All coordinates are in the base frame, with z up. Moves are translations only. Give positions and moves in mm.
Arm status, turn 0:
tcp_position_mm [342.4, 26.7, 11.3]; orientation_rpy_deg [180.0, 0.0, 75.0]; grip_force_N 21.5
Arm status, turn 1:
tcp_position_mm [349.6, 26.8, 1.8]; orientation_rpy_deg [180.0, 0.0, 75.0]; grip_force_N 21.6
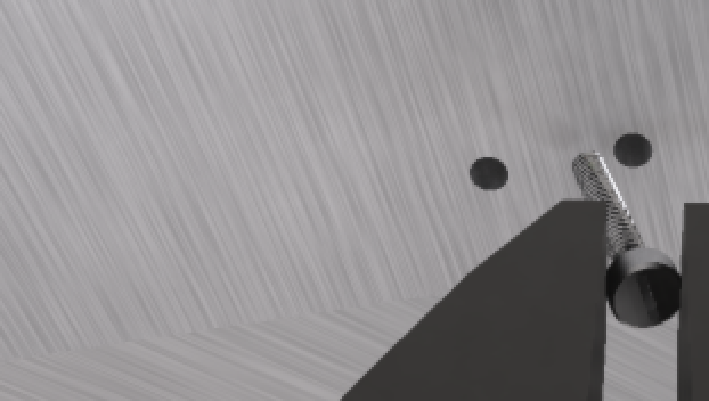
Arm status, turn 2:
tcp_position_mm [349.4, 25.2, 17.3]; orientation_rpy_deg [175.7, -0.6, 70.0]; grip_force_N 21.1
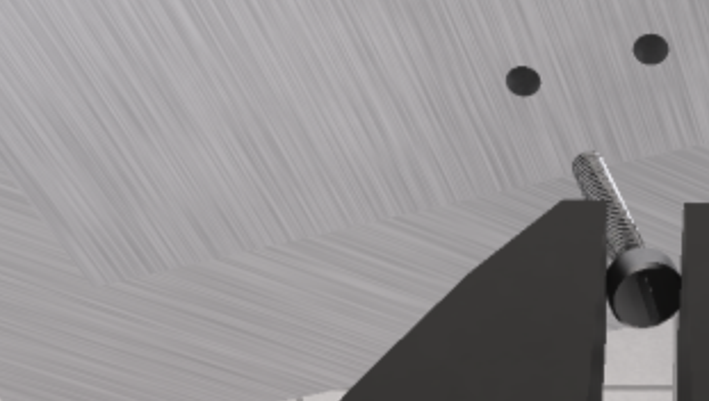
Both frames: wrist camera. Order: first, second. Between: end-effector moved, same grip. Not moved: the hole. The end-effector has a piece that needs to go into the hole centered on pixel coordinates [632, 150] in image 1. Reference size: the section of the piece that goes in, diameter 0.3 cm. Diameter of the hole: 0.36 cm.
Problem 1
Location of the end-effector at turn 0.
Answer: [342.4, 26.7, 11.3]
